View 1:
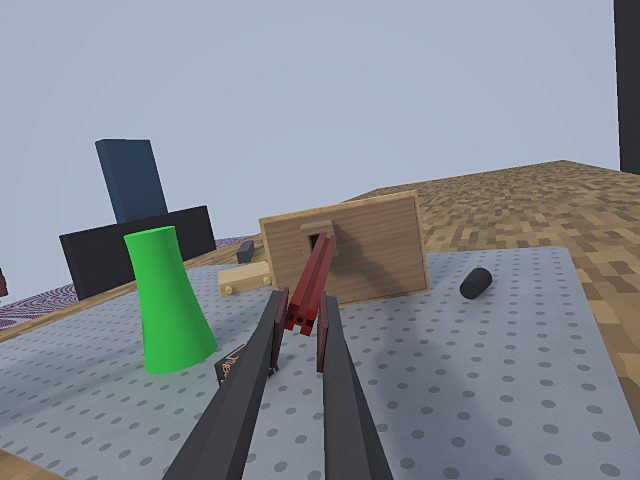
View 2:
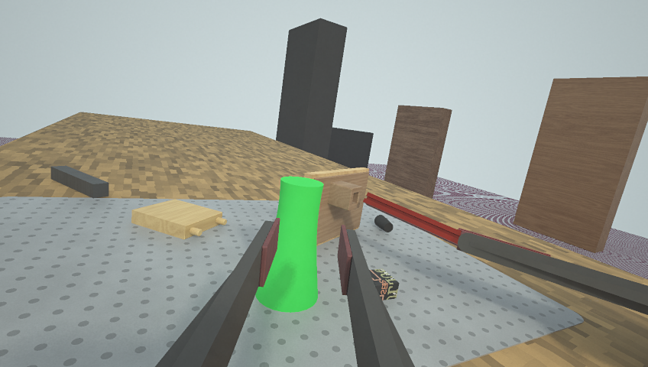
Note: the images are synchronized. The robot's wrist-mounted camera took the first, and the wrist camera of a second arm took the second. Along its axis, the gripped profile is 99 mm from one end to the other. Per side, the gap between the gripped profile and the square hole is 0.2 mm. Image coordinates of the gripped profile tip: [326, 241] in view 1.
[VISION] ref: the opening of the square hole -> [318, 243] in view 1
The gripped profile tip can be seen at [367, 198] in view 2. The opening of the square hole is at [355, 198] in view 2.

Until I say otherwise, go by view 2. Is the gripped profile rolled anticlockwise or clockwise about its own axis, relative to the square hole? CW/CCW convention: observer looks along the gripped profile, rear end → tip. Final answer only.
clockwise
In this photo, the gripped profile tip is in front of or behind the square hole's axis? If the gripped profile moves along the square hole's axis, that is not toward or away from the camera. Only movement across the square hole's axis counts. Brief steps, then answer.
Tip at [367, 198], square hole at [355, 198]
Gap along the axis ≈ 9.2 mm
Pushed straight in, it lands at [358, 196]
Its miss has a component of 2.1 px away from the viewer
Scale that way ≈ 0.47 px/mm
Offset = 2.1 / 0.47 = 4.5 mm
So: behind
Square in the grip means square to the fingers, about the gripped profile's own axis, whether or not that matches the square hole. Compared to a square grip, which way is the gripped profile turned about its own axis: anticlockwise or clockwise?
clockwise
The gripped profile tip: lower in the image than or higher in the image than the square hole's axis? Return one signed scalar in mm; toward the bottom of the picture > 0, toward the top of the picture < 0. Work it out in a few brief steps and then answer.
Tip at [367, 198], square hole at [355, 198]
Gap along the axis ≈ 9.2 mm
Pushed straight in, it lands at [358, 196]
Its miss has a component of 3.2 px toward the top of the picture
Scale that way ≈ 1.08 px/mm
Offset = 3.2 / 1.08 = 3.0 mm
So: -3.0
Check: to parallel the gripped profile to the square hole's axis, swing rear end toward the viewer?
no
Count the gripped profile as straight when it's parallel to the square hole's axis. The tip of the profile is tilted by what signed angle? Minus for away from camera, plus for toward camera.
-6°
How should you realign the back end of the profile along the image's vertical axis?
Tilt it up
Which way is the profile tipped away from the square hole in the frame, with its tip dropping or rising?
rising
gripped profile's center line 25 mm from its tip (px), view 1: [322, 254]
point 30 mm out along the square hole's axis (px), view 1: [319, 252]
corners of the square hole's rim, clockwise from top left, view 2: [354, 193], [359, 192], [357, 203], [352, 204]
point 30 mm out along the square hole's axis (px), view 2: [385, 207]
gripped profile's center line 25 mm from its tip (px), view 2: [390, 208]
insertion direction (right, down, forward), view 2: [-0.82, -0.23, 0.53]
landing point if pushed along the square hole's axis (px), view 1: [326, 238]
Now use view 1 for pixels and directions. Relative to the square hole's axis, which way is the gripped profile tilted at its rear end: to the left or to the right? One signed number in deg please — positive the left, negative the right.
7
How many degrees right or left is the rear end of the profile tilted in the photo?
7° left.
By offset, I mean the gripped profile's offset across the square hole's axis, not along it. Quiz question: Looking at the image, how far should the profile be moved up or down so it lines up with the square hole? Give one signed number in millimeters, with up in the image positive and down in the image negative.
-2.6 mm
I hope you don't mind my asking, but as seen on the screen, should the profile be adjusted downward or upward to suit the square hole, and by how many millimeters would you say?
Downward, 2.6 mm
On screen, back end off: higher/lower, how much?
Lower, 6°
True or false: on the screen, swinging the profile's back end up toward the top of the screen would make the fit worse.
False
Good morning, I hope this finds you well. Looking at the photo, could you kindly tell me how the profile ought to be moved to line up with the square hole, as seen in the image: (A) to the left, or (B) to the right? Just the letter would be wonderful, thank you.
A
